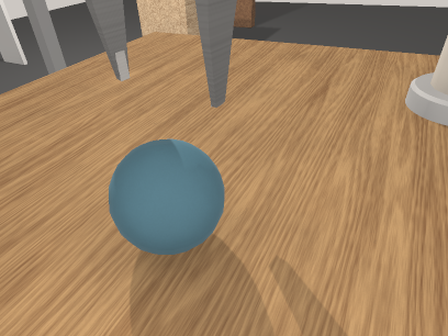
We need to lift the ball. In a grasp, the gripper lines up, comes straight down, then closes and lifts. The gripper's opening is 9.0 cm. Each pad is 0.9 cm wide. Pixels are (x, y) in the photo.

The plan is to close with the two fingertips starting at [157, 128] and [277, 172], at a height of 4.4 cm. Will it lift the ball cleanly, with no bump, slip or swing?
No
